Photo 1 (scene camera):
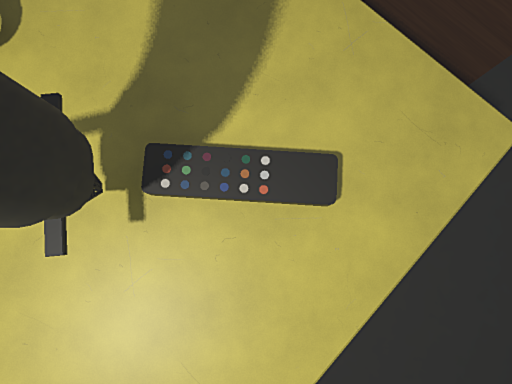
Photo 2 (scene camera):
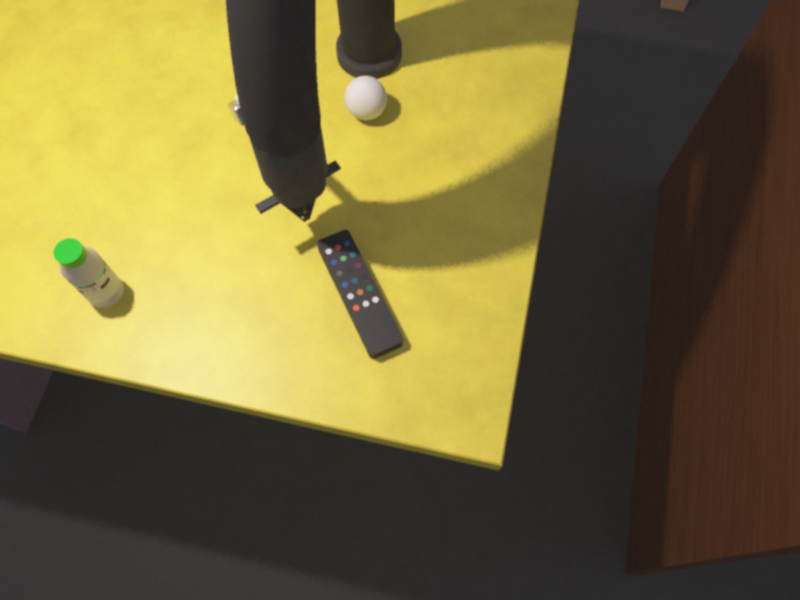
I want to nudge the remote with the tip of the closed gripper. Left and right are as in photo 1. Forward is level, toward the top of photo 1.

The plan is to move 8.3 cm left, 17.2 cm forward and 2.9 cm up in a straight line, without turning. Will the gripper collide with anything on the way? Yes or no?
No
